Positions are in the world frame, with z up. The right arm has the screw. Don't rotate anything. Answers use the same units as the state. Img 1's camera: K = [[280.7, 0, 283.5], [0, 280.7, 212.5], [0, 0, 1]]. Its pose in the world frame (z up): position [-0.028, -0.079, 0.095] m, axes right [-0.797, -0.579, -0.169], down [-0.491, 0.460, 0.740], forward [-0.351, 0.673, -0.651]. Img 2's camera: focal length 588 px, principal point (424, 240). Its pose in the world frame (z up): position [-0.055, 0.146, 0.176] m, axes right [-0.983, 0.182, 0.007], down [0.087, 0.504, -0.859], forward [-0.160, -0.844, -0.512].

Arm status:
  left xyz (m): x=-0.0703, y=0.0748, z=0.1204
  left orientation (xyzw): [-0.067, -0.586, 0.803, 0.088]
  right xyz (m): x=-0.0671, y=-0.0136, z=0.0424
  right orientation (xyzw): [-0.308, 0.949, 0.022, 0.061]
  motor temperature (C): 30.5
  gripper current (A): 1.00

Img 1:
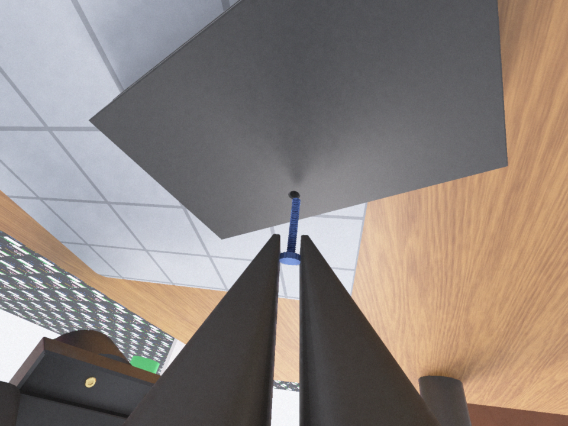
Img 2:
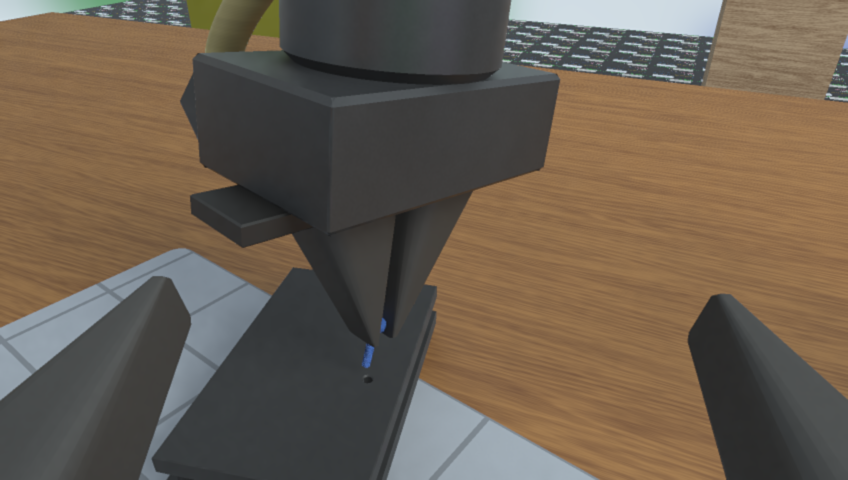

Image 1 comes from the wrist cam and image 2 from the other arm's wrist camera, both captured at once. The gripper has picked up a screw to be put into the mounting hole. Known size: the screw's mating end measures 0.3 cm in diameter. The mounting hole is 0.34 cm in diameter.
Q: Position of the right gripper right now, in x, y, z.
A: x=-0.0671, y=-0.0136, z=0.0424
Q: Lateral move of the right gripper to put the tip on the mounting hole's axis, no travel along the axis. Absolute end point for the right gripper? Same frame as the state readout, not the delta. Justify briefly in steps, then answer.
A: Now at x=-0.0671, y=-0.0136, z=0.0424
Move by x=-0.0003, y=0.0027, z=0.0000
x: -0.0671 - 0.0003 = -0.0674
y: -0.0136 + 0.0027 = -0.0109
z: 0.0424 + 0.0000 = 0.0424
Answer: x=-0.0674, y=-0.0109, z=0.0424
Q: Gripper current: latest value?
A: 1.00 A
